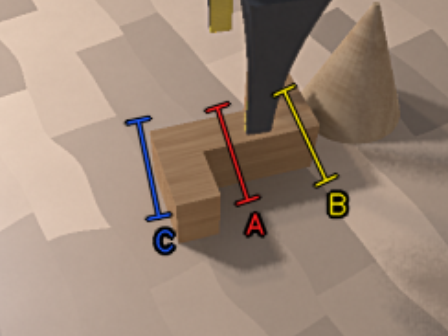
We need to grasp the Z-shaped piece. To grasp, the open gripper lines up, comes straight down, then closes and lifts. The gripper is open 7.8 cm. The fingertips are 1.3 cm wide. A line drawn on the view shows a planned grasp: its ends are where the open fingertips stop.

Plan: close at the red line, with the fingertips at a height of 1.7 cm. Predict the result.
It's held firmly, and lifts cleanly.
